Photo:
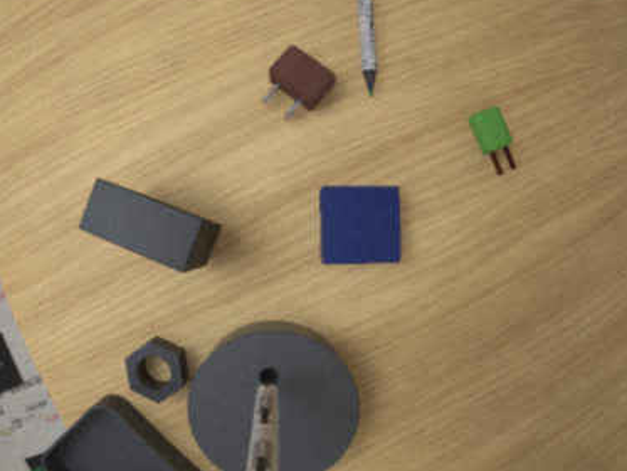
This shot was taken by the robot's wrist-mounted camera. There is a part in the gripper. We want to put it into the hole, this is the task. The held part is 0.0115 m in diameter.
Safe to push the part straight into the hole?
Yes. It's lined up and straight, so push it straight in.

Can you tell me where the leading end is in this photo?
(268, 381)

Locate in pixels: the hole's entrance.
(268, 377)

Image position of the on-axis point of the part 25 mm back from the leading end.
(267, 396)

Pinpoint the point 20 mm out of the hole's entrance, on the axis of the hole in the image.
(267, 387)

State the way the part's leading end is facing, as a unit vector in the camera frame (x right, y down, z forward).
[-0.01, -0.01, 1.00]

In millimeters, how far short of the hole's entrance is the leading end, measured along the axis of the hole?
Can't tell exactly at this size: about 0 to 20 mm. A closer look would settle it.

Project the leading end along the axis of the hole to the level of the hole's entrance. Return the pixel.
(268, 377)

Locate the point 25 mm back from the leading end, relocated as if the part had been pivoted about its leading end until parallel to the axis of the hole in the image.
(267, 395)
